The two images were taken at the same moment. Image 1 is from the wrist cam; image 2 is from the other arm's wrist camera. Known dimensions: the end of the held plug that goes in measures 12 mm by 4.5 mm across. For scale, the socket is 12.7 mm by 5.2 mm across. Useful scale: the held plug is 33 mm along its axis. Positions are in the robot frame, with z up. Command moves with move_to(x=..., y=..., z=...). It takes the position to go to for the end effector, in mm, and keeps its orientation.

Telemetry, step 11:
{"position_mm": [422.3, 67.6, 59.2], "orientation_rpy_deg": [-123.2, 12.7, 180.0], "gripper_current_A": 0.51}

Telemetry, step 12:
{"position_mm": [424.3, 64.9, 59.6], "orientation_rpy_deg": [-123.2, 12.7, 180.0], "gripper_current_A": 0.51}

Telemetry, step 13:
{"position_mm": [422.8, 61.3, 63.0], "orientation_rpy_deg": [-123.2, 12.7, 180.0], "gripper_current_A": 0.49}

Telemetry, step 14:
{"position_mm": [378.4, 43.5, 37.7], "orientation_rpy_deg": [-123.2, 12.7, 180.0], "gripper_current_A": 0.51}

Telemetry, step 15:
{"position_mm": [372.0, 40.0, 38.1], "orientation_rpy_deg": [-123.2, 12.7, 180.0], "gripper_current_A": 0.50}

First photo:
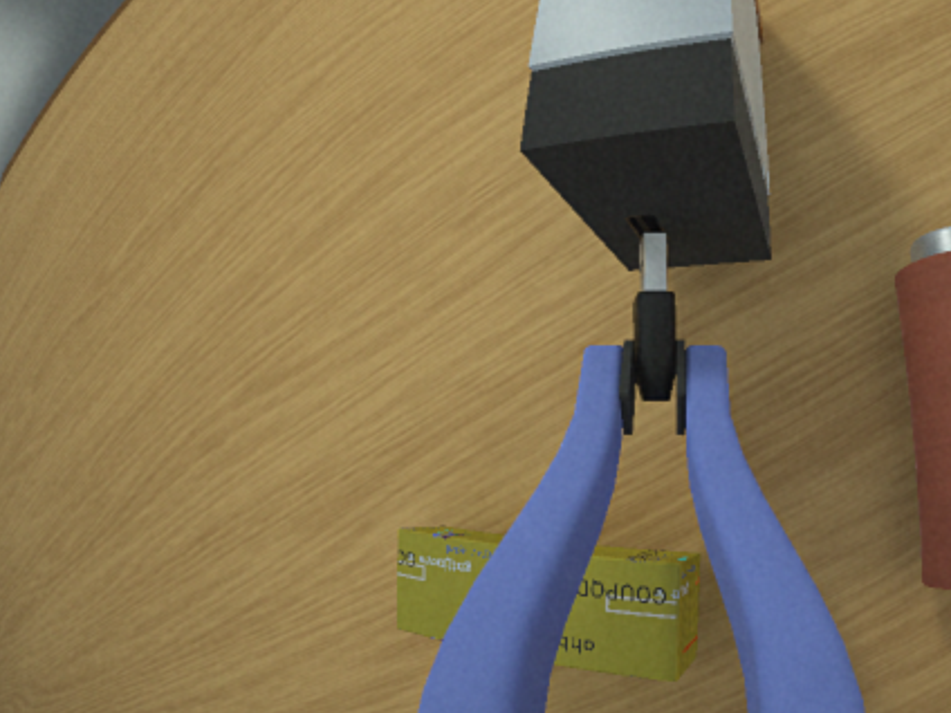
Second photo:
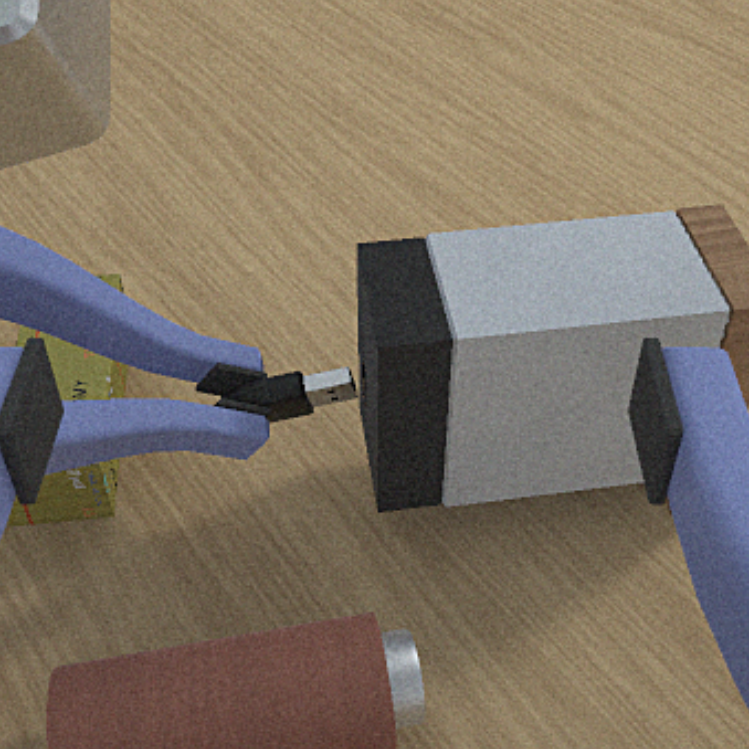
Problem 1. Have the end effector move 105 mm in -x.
move_to(x=267.0, y=40.0, z=38.1)
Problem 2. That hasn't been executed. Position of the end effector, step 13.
[422.8, 61.3, 63.0]
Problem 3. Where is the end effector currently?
[372.0, 40.0, 38.1]
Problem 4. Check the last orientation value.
[-123.2, 12.7, 180.0]
